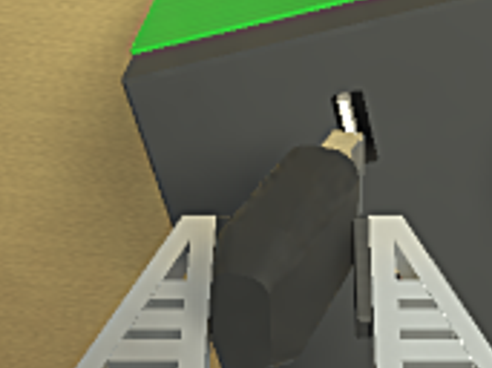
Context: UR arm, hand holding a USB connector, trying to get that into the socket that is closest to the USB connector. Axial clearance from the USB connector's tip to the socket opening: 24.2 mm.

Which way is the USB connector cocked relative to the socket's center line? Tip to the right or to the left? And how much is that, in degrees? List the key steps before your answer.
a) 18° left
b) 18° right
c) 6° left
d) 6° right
Tip at (348, 171)
30 mm back along its center line: (273, 277)
If it were straight, that would be at (356, 280)
The difference has a component of 83.0 px to the left
At about 8.74 px/mm, that's 83.0 / 8.74 = 9.5 mm
Its rear end leans asin(9.5 / 30) = 18° that way, so its tip points to the right
So: b
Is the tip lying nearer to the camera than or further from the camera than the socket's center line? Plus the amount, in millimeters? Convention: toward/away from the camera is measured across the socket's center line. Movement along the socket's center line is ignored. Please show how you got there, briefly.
Tip at (348, 171), socket at (354, 129)
Gap along the axis ≈ 24.2 mm
Pushed straight in, it lands at (343, 108)
Its miss has a component of 21.5 px nearer to the camera
Scale that way ≈ 5.88 px/mm
Offset = 21.5 / 5.88 = 3.7 mm
So: nearer, 3.7 mm
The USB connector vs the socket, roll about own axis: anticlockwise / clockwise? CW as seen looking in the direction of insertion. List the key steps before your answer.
Across its tip, its midline runs from (332, 169) to (363, 173)
Matched to the socket, that would run from (333, 173) to (363, 170)
So it's rolled about 14° clockwise
So: clockwise
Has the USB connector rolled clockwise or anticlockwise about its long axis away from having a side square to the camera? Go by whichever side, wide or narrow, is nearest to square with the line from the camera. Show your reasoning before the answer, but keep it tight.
Across its tip, its midline runs from (332, 169) to (363, 173)
Square to the camera, that would run from (334, 162) to (361, 181)
So it's rolled about 31° anticlockwise
So: anticlockwise
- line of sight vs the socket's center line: 22°
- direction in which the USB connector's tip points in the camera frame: [0.32, -0.47, 0.82]
